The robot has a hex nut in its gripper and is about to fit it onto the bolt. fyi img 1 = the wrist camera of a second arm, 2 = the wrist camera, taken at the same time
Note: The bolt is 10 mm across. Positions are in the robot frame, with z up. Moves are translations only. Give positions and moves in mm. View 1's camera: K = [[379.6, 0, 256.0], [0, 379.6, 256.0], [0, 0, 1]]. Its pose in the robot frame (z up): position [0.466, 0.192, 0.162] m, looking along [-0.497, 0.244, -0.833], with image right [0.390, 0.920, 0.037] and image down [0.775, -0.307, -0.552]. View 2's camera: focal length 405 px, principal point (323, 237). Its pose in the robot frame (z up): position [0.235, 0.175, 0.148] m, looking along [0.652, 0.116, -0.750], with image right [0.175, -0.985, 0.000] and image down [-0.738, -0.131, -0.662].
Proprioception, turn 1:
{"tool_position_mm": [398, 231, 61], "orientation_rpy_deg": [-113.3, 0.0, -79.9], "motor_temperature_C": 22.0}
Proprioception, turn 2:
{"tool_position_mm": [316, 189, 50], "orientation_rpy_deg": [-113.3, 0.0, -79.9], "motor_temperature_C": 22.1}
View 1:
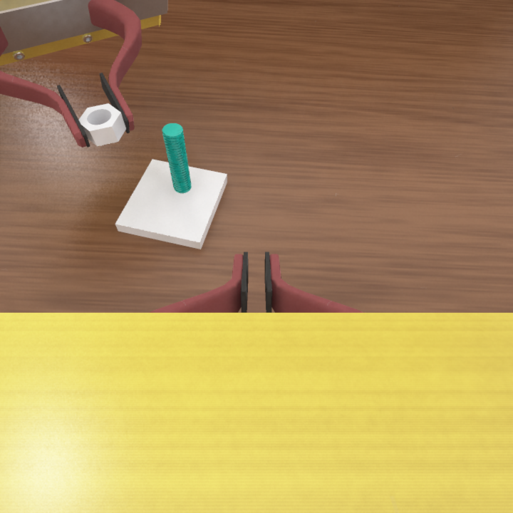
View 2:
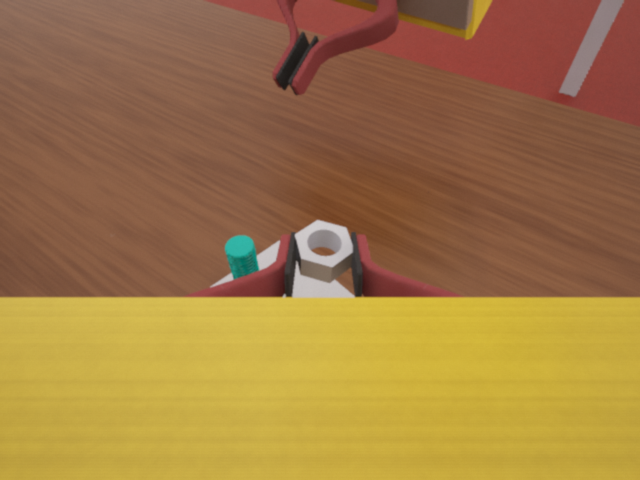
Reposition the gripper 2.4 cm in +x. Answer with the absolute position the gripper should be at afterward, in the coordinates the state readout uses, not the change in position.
[340, 189, 50]
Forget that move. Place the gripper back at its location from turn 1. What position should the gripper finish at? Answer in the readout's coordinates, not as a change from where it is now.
[398, 231, 61]
